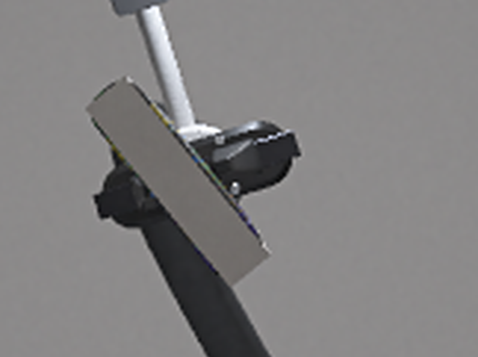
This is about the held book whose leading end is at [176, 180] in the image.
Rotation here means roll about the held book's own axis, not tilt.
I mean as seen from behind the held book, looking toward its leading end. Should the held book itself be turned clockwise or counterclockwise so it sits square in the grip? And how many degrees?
Counterclockwise, 21 deg
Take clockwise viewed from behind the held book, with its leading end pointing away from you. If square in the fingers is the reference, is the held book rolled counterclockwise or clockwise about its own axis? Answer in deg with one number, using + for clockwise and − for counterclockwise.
21
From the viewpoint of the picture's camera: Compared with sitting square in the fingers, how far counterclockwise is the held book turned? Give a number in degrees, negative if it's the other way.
21
